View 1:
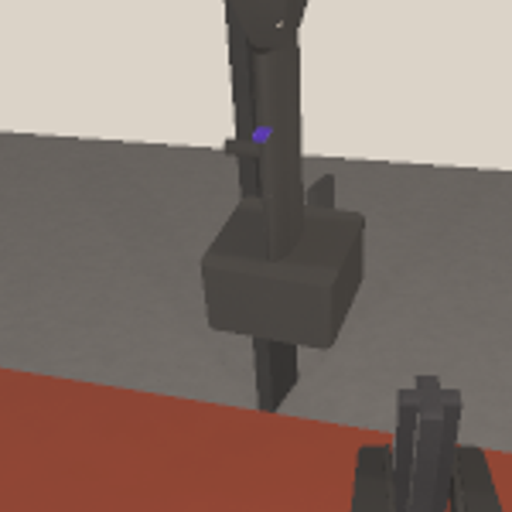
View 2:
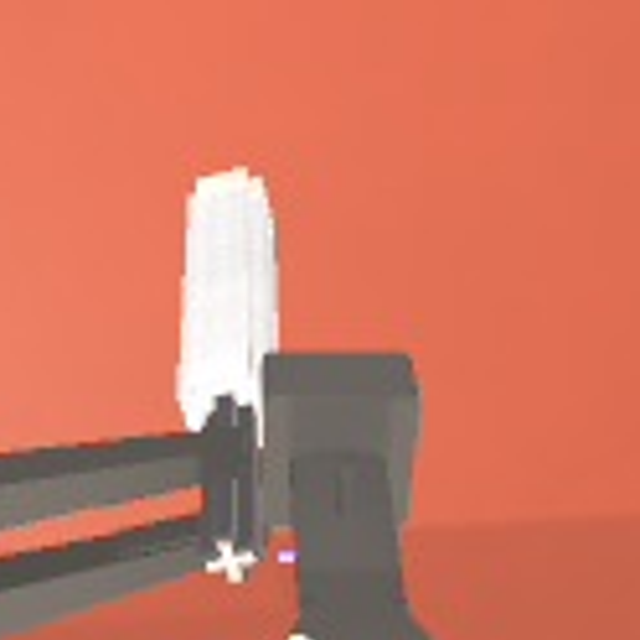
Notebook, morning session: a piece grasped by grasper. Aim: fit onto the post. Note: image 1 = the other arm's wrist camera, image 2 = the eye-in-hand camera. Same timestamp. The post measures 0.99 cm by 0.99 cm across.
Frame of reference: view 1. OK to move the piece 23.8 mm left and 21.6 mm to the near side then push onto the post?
No. That move goes the wrong way. Roll the piece 16° counterclockwise, as seen from its rear end. Shift the piece 23.8 mm right and 21.6 mm to the near side. Then push it straight on.
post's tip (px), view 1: (429, 392)
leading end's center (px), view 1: (287, 302)
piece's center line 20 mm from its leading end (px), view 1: (283, 197)
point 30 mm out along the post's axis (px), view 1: (448, 223)
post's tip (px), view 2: (230, 562)
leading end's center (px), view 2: (332, 416)
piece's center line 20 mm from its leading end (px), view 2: (340, 493)
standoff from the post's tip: 0.7 mm
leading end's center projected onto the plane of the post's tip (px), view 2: (332, 413)
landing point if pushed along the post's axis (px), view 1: (287, 305)
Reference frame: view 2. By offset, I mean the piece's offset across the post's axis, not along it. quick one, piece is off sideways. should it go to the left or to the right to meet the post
to the left
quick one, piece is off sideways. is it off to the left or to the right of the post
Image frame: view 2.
to the right
